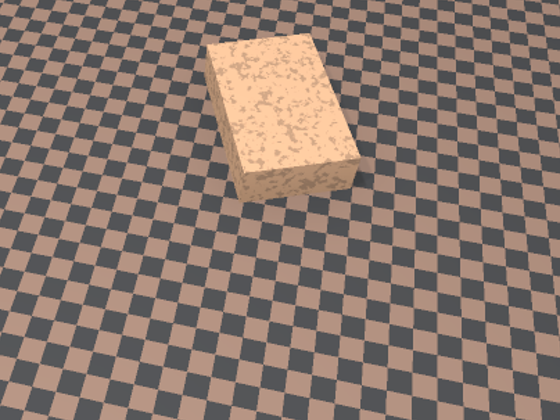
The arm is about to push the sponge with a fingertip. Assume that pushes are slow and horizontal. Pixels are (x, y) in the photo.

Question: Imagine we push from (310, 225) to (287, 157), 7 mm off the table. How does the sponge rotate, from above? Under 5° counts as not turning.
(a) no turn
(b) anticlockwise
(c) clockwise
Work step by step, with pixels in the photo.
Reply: In the photo, it goes mostly up.
The center of mass is at (276, 113). Projected to the push's height, it's at (274, 120).
The push's line passes through the center of mass.
Pushing up, through the center of mass, slides it with almost no turn.
Answer: a
